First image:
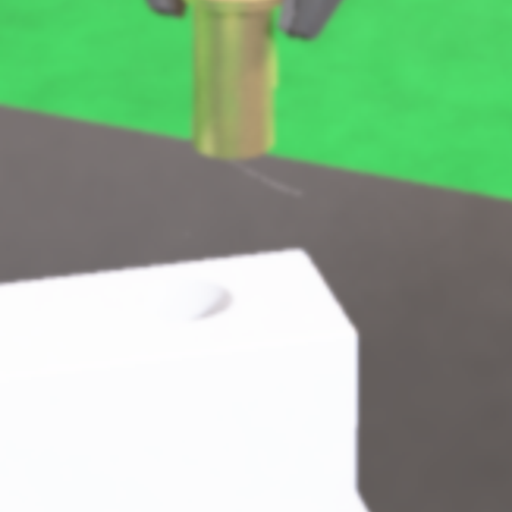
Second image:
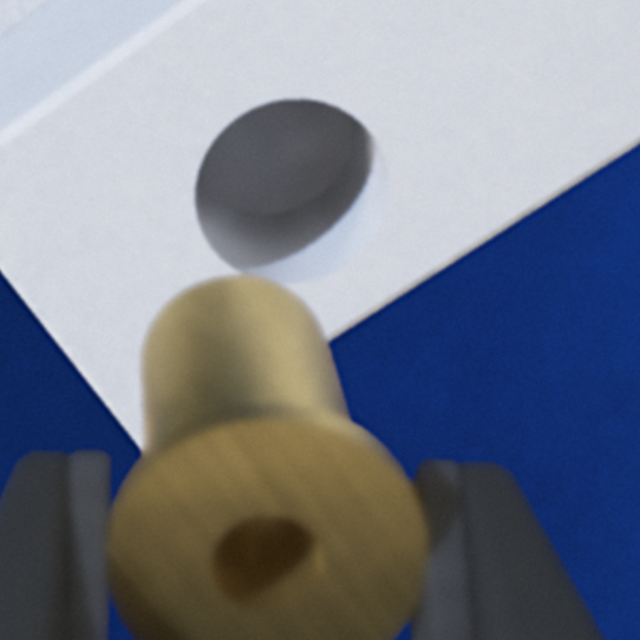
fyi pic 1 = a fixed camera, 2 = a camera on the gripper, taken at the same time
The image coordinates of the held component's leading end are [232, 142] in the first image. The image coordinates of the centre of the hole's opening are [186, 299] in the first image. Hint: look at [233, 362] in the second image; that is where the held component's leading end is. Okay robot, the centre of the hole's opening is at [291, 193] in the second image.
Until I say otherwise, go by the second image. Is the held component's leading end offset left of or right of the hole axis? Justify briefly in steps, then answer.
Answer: Tip at [233, 362], hole at [291, 193]
Gap along the axis ≈ 27.2 mm
Pushed straight in, it lands at [204, 229]
Its miss has a component of 94.0 px left
Scale that way ≈ 12.62 px/mm
Offset = 94.0 / 12.62 = 7.4 mm
Final answer: left
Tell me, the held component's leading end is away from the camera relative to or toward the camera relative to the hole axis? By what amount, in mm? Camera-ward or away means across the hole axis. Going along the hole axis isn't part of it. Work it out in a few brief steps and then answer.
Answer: The second image: tip at [233, 362], hole at [291, 193]
The first image: tip at [232, 142], hole at [186, 299]
Let g be the gap along the axis, d the offset away from the second image's camera, and s the offset to the right in the second image
s ≈ -7.4 mm
In the second image it looks 9.1 mm out along the axis: 0.33 g + 0.94 d + 0.08 s = 9.1
In the first image it looks 24.3 mm out along the axis: 0.89 g + 0.45 d + 0.03 s = 24.3
Solving: g = 27.2 mm, d = 0.8 mm
Final answer: away, 0.8 mm
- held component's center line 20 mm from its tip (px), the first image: [234, 22]
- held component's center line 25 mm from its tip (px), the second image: [263, 546]
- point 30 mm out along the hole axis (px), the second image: [345, 336]
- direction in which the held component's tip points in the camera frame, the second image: [0.03, -0.45, 0.89]
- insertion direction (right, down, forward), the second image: [0.01, -0.44, 0.90]
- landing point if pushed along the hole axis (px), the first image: [233, 298]
